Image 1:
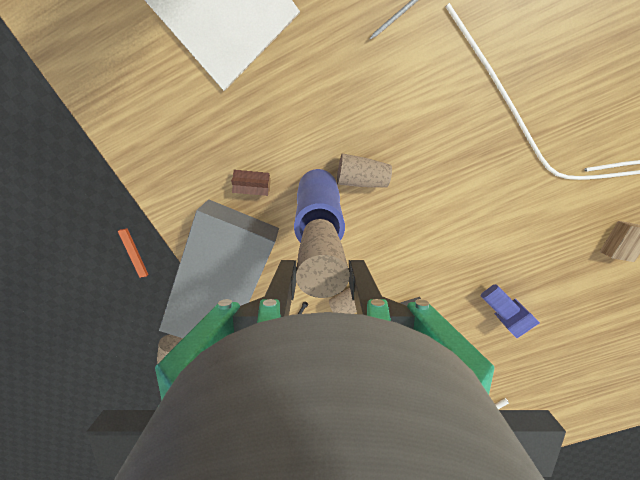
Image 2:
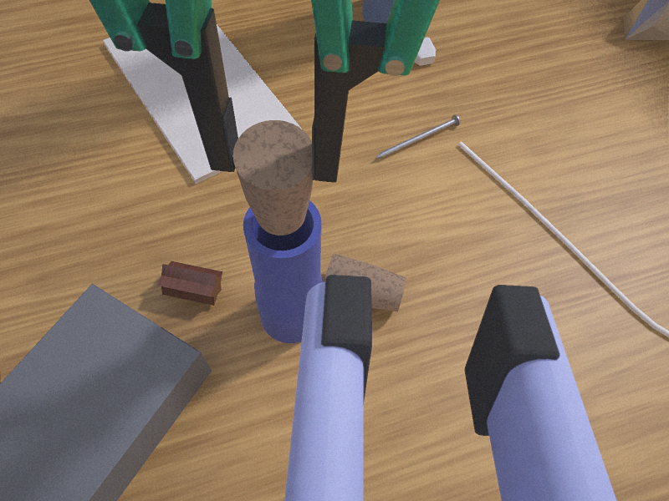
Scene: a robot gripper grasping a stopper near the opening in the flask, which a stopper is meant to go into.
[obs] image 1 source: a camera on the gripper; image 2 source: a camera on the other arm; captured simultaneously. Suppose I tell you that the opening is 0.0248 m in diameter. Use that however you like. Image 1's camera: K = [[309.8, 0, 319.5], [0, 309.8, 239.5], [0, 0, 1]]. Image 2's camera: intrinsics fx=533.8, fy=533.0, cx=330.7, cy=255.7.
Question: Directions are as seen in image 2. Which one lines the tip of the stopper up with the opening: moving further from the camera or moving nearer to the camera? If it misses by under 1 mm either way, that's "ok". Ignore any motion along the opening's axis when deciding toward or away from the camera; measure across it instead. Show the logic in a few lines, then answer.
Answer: Image 2: tip at (281, 212), opening at (282, 223)
Image 1: tip at (319, 233), opening at (319, 227)
Let g be the gap along the axis, d the offset away from image 2's camera, and s the offset to the right in image 2
s ≈ -0.1 mm
In image 2 it looks 4.2 mm out along the axis: 0.53 g + 0.85 d = 4.2
In image 1 it looks 3.4 mm out along the axis: 0.37 g - 0.91 d - 0.19 s = 3.4
Solving: g = 8.4 mm, d = -0.3 mm
=> ok
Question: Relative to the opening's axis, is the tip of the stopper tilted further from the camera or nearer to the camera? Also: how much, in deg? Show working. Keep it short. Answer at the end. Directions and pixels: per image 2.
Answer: Tip at (281, 212)
30 mm back along its center line: (276, 172)
If it were straight, that would be at (276, 163)
The difference has a component of 8.7 px nearer to the camera
At about 2.4 px/mm, that's 8.7 / 2.4 = 3.6 mm
Its tail end leans asin(3.6 / 30) = 7° that way, so its tip points further from the camera
=> Further, 7°
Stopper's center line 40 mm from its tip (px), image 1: (322, 275)
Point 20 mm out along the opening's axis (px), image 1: (320, 241)
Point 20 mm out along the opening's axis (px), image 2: (279, 194)
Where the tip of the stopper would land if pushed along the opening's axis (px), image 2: (282, 224)
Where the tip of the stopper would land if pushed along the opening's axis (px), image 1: (319, 228)
